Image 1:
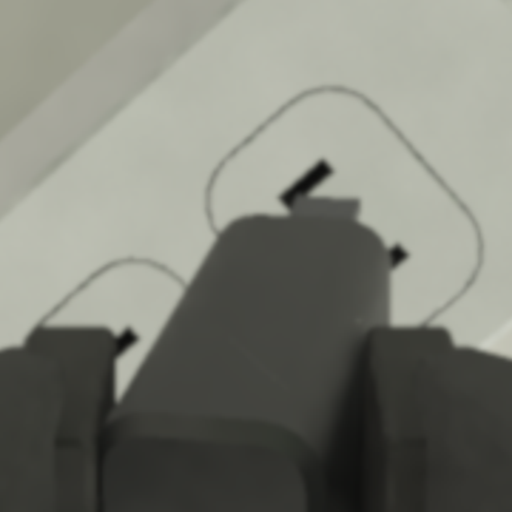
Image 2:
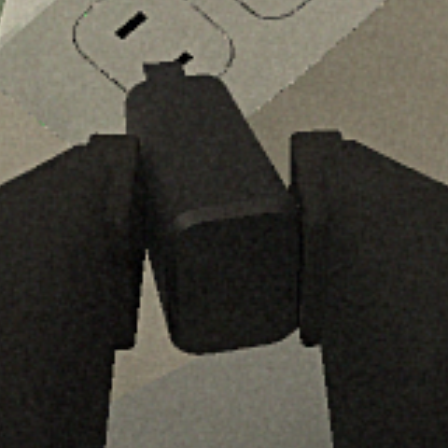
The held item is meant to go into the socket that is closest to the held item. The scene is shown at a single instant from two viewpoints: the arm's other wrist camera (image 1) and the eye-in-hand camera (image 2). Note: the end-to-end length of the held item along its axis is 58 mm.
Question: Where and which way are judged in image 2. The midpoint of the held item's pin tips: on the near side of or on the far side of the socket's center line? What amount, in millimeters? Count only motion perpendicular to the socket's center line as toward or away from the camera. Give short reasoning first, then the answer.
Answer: Tip at [162, 98], socket at [154, 45]
Gap along the axis ≈ 18.9 mm
Pushed straight in, it lands at [157, 46]
Its miss has a component of 0.8 px to the far side
Scale that way ≈ 4.37 px/mm
Offset = 0.8 / 4.37 = 0.2 mm
Answer: Far side, 0.2 mm
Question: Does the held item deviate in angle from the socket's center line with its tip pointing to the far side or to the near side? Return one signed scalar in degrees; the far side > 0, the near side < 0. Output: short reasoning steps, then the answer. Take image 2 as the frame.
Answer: If it were straight, the held item would be seen about 33° from end-on
It's seen about 25° from end-on
Its rear end leans 33 - 25 = 8° to the near side, so its tip points to the far side
Answer: 8
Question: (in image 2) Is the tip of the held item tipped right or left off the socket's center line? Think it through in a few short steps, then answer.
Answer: Tip at [162, 98]
50 mm back along its center line: [224, 253]
If it were straight, that would be at [183, 302]
The difference has a component of 44.9 px right
At about 8.2 px/mm, that's 44.9 / 8.2 = 5.5 mm
Its rear end leans asin(5.5 / 50) = 6° that way, so its tip points left
Answer: Left
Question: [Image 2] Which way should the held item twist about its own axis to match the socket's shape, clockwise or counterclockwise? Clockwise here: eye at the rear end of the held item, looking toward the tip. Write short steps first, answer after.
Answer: Across its tip, its midline runs from [144, 99] to [180, 96]
Matched to the socket, that would run from [150, 109] to [175, 85]
So it's rolled about 42° clockwise
Answer: Counterclockwise
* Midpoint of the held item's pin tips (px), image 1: [329, 262]
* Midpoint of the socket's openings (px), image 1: [343, 226]
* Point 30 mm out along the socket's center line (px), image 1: [332, 290]
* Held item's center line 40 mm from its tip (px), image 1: [254, 450]
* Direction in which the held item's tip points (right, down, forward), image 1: [0.20, -0.33, 0.92]
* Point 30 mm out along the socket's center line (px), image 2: [161, 133]
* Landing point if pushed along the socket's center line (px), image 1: [337, 225]
